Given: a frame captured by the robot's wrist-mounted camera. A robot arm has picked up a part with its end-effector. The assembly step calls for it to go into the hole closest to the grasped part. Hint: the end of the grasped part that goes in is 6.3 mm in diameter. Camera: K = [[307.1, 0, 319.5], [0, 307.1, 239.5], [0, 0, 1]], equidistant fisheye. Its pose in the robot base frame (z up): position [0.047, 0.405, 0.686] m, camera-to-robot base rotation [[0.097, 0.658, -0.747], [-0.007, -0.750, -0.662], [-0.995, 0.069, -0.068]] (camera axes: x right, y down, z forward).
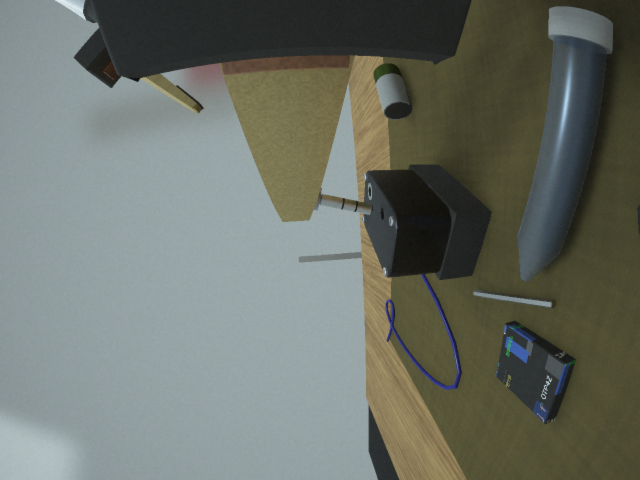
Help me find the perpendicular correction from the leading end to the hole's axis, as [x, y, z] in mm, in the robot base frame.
[0.9, -2.8, 0.0]
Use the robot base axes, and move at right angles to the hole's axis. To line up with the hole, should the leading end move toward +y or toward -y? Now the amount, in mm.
3 mm -y
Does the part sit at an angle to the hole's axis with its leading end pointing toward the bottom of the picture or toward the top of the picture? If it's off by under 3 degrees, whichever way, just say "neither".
Down
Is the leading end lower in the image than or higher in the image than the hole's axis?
Higher
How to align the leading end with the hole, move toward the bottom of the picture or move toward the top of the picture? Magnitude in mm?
3 mm down
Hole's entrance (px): (382, 214)
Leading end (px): (372, 209)
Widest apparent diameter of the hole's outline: 12 px
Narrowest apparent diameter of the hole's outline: 3 px
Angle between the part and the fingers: 82 degrees
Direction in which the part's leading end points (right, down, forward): [0.98, 0.18, 0.08]
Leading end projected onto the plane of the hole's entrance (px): (382, 209)
